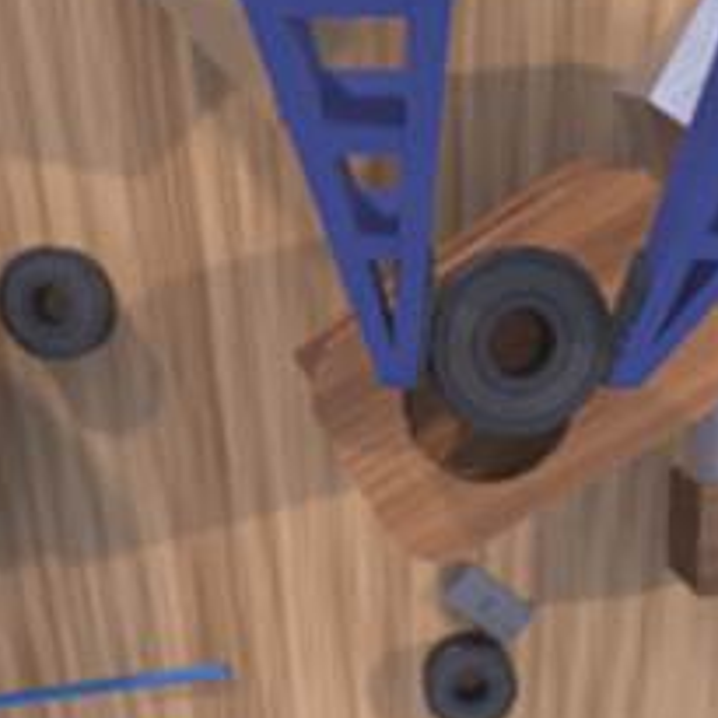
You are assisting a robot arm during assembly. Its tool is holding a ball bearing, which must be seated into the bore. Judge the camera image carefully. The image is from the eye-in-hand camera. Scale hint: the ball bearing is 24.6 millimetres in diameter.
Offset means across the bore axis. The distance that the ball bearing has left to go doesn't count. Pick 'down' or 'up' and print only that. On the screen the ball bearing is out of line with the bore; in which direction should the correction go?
down

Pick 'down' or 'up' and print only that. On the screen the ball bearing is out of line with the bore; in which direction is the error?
up

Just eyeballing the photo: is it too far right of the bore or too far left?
It's too far right.

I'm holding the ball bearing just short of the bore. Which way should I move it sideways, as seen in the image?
Left.
